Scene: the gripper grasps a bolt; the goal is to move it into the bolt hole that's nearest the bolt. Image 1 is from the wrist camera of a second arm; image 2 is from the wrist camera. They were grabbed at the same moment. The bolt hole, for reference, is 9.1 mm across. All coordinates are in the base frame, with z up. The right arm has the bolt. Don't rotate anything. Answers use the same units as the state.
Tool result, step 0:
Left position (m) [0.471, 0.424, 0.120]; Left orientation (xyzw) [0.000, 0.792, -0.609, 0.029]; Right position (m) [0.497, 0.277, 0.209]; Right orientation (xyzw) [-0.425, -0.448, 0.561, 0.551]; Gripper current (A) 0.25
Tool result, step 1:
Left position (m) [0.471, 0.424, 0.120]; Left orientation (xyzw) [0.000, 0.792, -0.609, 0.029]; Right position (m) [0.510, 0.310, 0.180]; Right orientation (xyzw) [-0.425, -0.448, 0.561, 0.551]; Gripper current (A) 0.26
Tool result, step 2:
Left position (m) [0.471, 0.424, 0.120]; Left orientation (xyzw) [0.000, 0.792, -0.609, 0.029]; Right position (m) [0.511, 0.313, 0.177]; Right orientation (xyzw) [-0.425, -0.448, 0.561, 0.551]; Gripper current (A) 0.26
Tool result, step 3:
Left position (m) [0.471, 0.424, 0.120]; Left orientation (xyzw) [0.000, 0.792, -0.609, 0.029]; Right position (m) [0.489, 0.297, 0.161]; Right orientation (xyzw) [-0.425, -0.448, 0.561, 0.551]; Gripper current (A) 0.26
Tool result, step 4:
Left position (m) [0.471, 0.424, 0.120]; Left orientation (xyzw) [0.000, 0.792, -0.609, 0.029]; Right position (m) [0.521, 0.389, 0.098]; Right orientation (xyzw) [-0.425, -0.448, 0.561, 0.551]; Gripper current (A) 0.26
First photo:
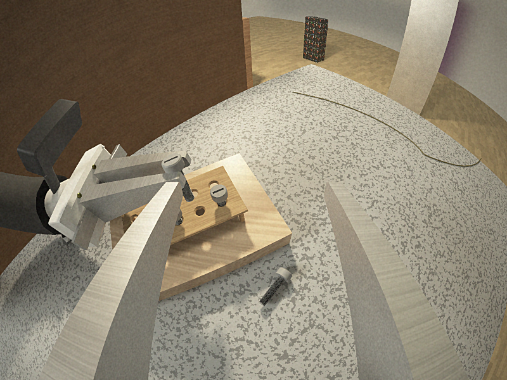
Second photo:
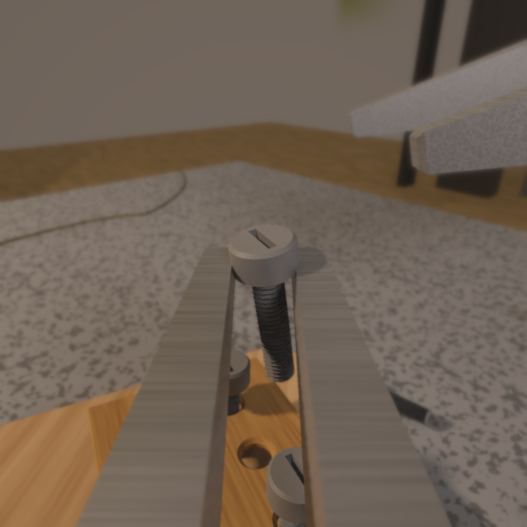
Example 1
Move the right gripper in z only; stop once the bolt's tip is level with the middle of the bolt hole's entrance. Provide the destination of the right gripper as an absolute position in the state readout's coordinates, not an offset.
[0.521, 0.389, 0.068]

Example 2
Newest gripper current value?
0.26 A
